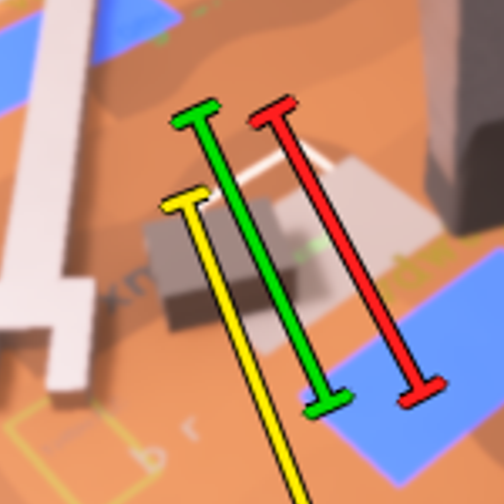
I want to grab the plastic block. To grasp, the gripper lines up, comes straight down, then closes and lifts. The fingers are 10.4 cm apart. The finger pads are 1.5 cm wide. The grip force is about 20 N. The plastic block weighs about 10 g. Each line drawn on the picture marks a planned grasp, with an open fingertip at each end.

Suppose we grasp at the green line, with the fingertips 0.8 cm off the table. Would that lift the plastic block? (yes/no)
yes
